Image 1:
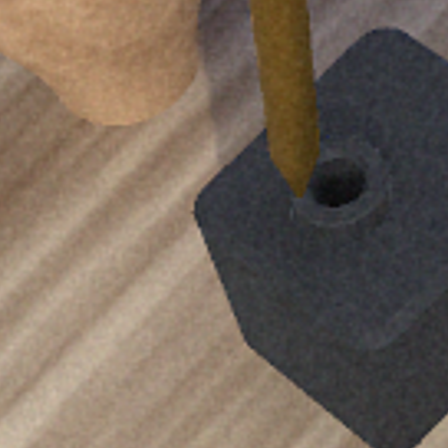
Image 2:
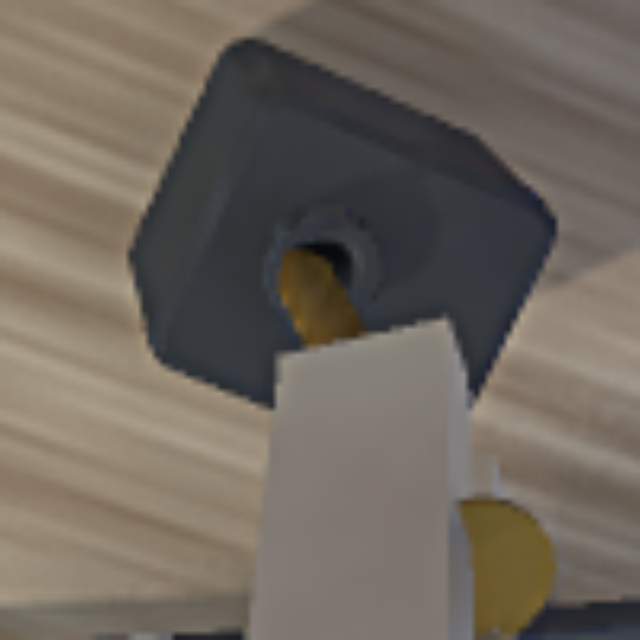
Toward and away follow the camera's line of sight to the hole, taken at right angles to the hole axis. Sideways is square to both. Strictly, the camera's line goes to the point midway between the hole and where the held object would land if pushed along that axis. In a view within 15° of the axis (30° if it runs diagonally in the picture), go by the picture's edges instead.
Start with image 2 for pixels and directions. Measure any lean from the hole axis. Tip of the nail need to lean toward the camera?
No
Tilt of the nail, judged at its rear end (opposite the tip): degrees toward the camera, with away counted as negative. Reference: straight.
-5°
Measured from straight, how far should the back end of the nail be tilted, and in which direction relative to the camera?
5°, toward the camera
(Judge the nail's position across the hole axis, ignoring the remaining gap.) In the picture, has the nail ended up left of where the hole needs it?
Yes
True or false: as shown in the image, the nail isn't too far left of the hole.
False
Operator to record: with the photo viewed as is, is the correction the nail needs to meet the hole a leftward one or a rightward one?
Rightward
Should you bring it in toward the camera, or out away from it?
Out away from it
